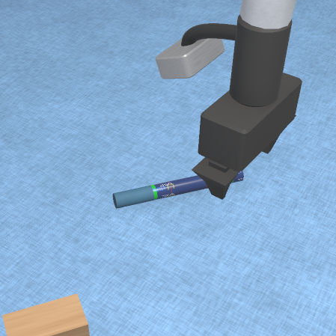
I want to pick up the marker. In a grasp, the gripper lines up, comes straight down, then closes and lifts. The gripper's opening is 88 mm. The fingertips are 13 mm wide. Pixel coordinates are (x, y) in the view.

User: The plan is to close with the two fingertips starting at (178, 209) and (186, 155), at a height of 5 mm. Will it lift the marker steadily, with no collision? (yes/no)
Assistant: yes
